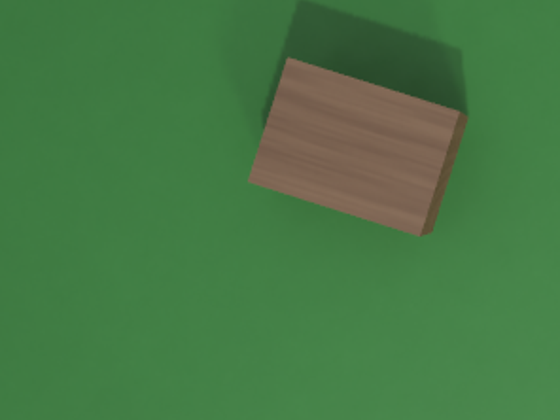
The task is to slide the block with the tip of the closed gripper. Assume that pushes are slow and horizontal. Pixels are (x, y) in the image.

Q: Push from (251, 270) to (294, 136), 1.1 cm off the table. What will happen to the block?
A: It slides, and turns clockwise by about 30° (seen from above).

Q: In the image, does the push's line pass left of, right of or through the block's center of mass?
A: Left of it

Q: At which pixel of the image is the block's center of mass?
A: (362, 148)

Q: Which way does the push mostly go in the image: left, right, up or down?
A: up
